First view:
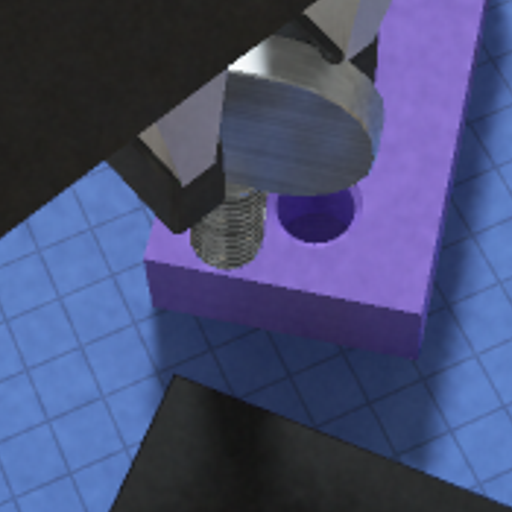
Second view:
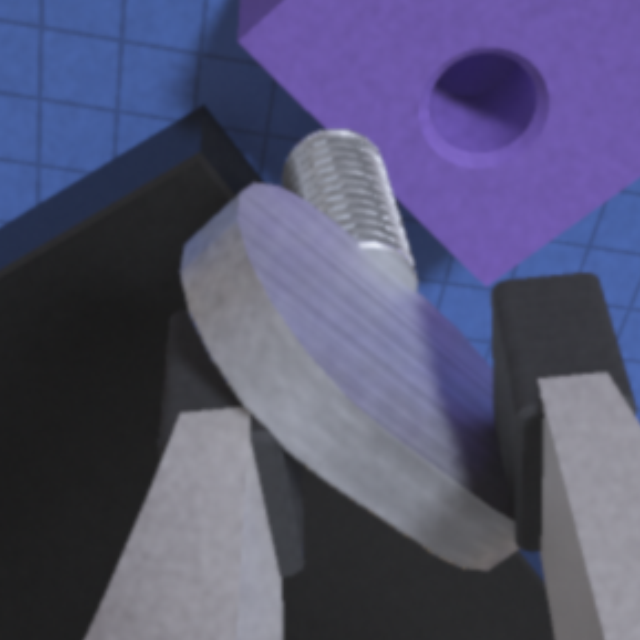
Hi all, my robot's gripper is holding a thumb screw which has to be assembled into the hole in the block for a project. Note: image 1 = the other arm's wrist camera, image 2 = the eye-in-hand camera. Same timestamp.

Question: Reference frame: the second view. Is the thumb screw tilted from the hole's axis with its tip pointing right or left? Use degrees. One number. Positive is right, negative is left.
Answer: -5
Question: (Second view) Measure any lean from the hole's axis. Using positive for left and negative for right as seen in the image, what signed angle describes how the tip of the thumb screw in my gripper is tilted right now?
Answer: 5°
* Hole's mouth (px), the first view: (315, 204)
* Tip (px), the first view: (226, 239)
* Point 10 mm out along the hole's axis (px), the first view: (314, 170)
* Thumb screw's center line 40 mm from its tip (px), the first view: (234, 69)
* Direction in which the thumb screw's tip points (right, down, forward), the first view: [-0.01, 0.61, 0.79]
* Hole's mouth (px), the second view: (484, 109)
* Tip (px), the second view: (333, 173)
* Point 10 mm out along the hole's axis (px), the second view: (496, 161)
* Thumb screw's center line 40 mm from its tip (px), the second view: (401, 457)
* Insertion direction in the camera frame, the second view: [-0.08, -0.70, 0.71]
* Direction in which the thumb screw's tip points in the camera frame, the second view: [-0.17, -0.68, 0.71]
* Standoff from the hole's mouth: 10 mm
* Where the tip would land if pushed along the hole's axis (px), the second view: (330, 122)
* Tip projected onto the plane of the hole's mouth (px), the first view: (230, 270)
